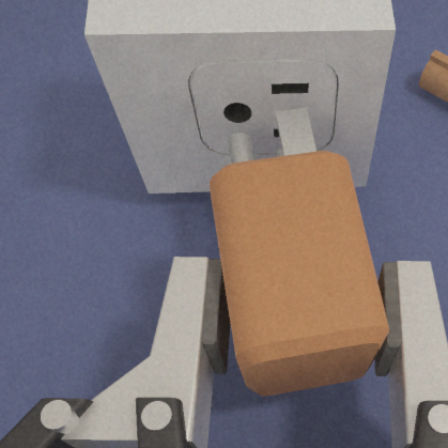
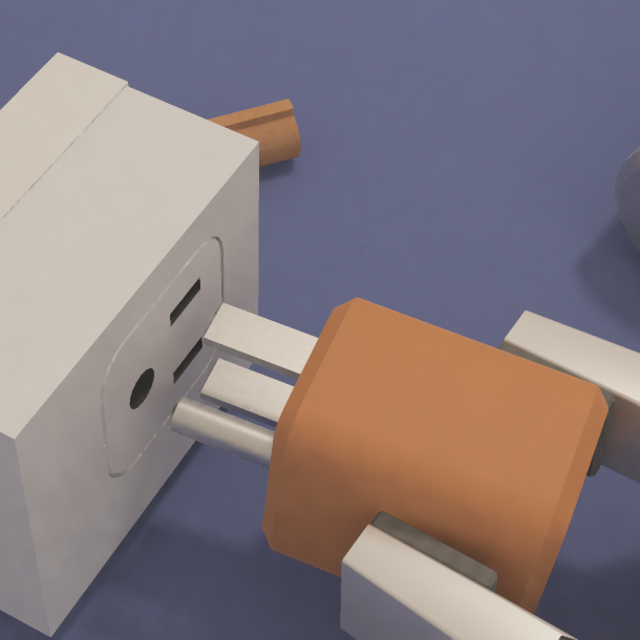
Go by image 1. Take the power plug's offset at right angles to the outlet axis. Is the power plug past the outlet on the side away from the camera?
Yes
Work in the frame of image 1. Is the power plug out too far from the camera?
Yes
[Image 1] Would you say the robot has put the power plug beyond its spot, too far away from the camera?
Yes
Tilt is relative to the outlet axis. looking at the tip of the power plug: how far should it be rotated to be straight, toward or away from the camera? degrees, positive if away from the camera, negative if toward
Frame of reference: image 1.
+4°
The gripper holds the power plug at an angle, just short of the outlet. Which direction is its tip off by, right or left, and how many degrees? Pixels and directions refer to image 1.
Left, 8 degrees
